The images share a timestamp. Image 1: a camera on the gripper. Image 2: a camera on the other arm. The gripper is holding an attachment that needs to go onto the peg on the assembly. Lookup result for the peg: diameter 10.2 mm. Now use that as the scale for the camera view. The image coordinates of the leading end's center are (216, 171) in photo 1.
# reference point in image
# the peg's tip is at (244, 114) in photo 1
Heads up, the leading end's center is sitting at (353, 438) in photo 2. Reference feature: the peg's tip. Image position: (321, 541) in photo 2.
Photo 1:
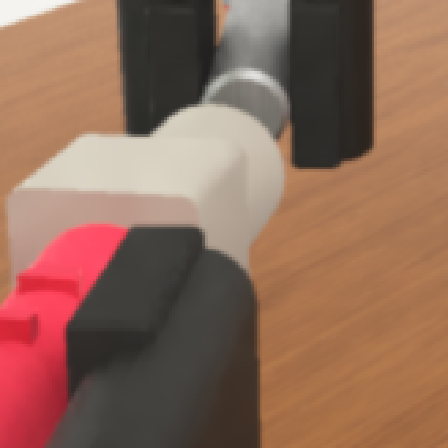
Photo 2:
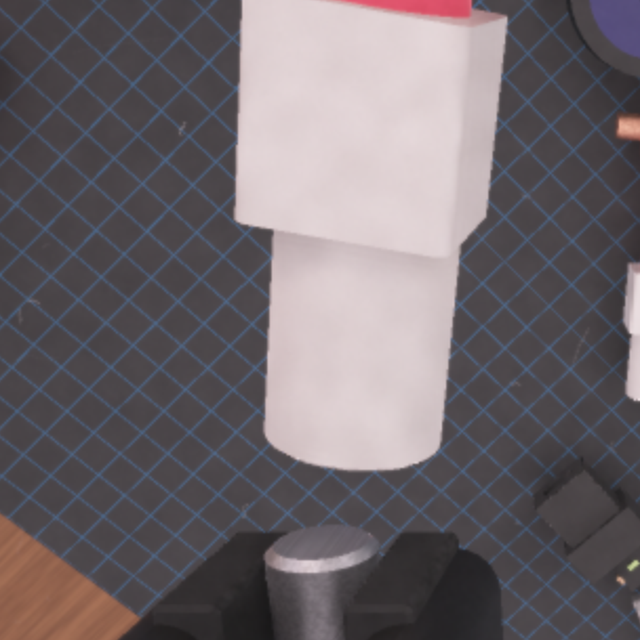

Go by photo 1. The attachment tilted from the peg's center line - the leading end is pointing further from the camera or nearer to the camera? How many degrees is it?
Further, 1°
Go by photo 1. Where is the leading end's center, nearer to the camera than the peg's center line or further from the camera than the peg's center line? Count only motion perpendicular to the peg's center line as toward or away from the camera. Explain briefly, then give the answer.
Photo 1: leading end at (216, 171), peg at (244, 114)
Photo 2: leading end at (353, 438), peg at (321, 541)
Let g be the gap along the axis, d the offset away from photo 1's camera, and s the offset to the right in photo 1
s ≈ -1.8 mm
In photo 1 it looks 6.8 mm out along the axis: 0.31 g + 0.95 d + 0.01 s = 6.8
In photo 2 it looks 9.2 mm out along the axis: 0.93 g + 0.31 d + 0.19 s = 9.2
Solving: g = 8.8 mm, d = 4.3 mm
Answer: Further
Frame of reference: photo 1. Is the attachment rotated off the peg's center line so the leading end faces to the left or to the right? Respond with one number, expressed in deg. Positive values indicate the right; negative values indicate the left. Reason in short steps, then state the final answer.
Leading end at (216, 171)
50 mm back along its center line: (60, 347)
If it were straight, that would be at (169, 378)
The difference has a component of 112.8 px to the left
At about 12.44 px/mm, that's 112.8 / 12.44 = 9.1 mm
Its back end leans asin(9.1 / 50) = 10° that way, so its leading end points to the right
Answer: 10
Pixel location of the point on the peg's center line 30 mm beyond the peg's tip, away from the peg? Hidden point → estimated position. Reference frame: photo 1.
(226, 207)
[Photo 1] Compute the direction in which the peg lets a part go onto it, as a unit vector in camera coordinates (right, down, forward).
[-0.05, -0.32, 0.95]
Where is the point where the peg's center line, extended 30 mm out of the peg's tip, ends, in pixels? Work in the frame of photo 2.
(284, 210)
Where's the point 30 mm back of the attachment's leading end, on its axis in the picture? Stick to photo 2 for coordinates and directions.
(378, 106)
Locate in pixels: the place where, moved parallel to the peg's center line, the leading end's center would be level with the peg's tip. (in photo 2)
(362, 526)
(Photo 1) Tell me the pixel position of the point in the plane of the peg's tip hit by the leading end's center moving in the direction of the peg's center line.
(222, 146)
